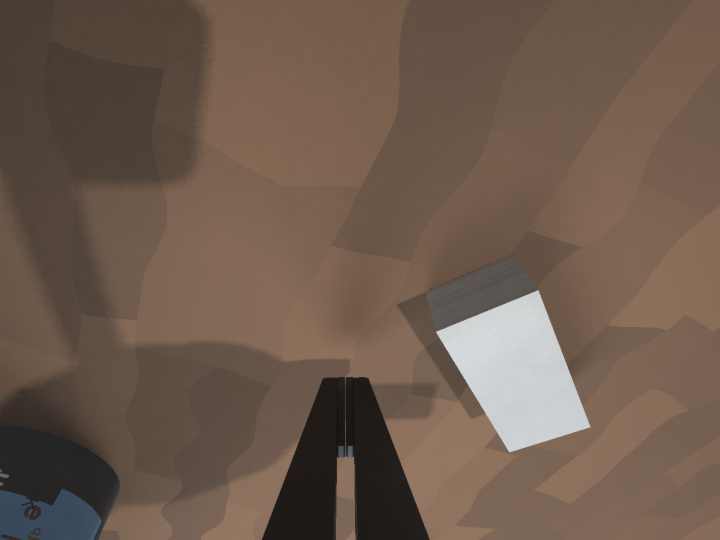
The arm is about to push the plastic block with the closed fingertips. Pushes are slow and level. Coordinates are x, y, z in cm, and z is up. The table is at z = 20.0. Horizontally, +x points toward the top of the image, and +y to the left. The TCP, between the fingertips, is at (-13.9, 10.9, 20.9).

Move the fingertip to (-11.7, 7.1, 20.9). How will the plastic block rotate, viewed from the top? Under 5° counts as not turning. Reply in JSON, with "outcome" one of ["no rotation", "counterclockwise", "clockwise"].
{"outcome": "clockwise"}

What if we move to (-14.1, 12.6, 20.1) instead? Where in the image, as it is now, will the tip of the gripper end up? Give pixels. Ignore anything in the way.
(292, 367)

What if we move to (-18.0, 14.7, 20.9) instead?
(241, 462)
